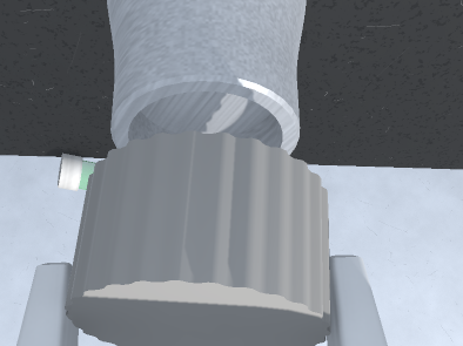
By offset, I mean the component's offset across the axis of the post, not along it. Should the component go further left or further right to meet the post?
left

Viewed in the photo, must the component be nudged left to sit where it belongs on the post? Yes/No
Yes

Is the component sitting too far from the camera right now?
No

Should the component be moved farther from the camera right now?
Yes

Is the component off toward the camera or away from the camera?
toward the camera

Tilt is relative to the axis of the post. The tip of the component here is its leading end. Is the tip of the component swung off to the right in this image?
Yes.

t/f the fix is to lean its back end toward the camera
false

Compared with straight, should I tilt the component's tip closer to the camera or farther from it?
Closer to the camera.
